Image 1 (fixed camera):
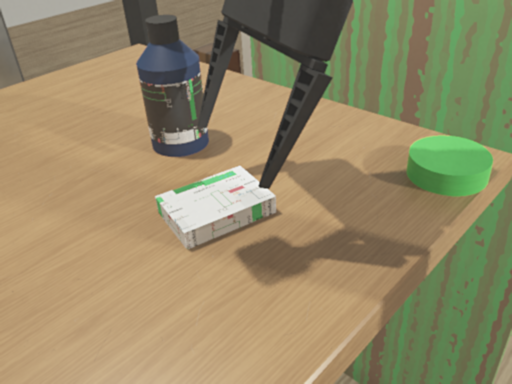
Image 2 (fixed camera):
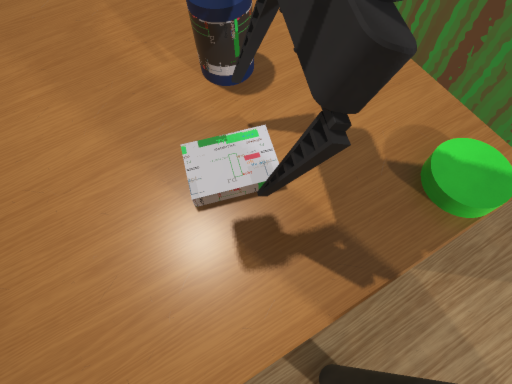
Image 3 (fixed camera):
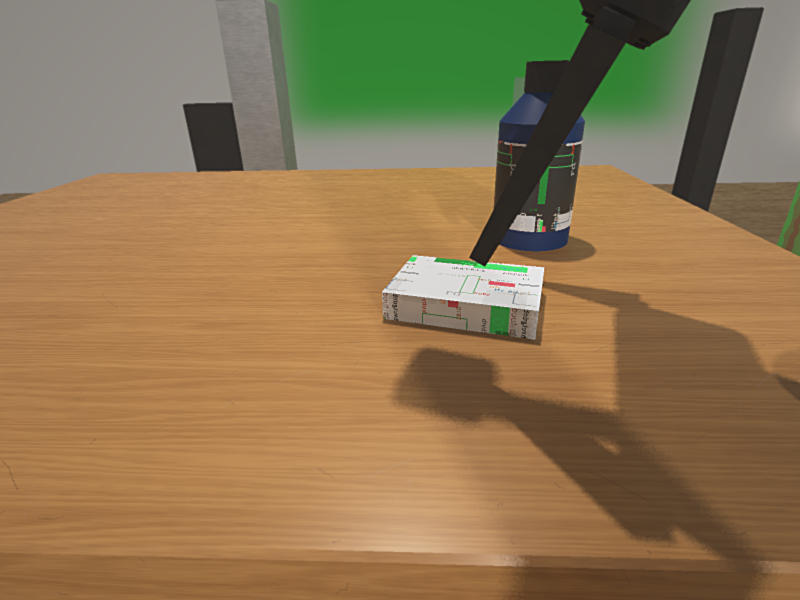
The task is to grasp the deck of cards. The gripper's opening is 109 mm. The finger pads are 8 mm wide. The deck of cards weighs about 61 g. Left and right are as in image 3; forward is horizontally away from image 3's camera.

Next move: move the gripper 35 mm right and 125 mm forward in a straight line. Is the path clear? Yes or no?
No
